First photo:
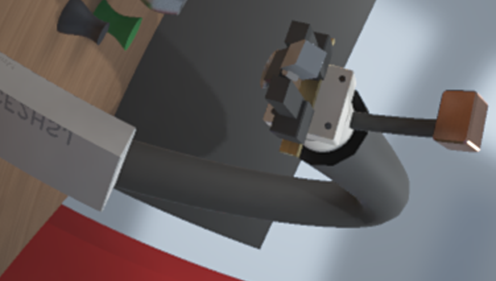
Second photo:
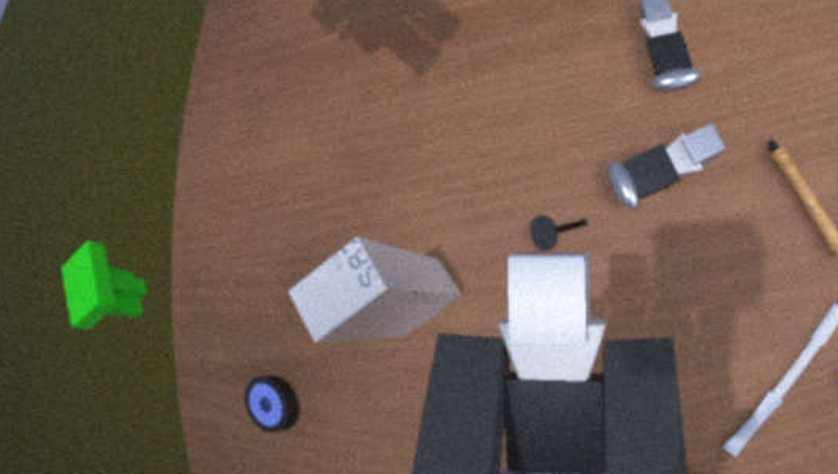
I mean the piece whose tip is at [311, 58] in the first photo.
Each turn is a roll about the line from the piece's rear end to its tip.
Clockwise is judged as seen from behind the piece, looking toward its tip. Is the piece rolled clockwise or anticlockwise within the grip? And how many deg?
anticlockwise, 4.2 degrees
